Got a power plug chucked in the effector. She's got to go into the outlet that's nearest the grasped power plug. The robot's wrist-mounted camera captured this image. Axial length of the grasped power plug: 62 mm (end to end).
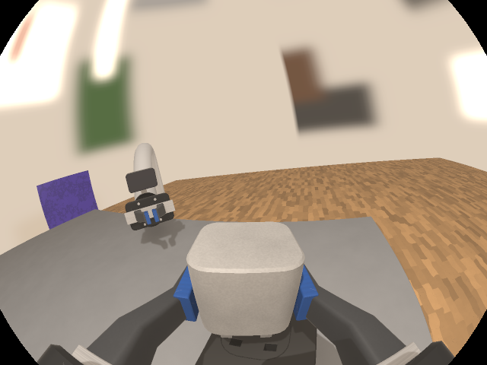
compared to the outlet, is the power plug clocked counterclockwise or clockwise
counterclockwise

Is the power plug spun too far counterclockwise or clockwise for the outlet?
Counterclockwise

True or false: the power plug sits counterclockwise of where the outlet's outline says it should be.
True.

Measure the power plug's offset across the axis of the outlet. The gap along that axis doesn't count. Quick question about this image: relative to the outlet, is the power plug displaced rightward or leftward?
It's displaced leftward.

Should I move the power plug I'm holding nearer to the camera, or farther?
I should move it nearer.

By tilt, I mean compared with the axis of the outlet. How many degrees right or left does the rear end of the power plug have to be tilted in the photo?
9° left.

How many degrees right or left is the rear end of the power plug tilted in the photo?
9° right.

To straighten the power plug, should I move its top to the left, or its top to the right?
Top to the left
